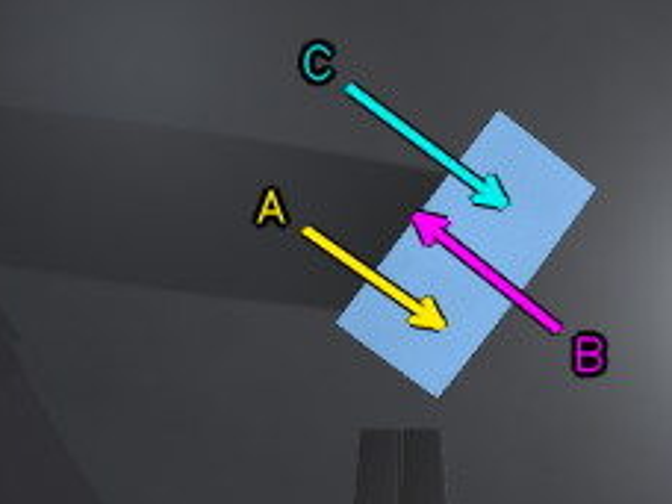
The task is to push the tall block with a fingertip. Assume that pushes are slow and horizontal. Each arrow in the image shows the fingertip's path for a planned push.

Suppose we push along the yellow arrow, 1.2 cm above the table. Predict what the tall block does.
It slides, and turns counterclockwise by about 60° (seen from above).
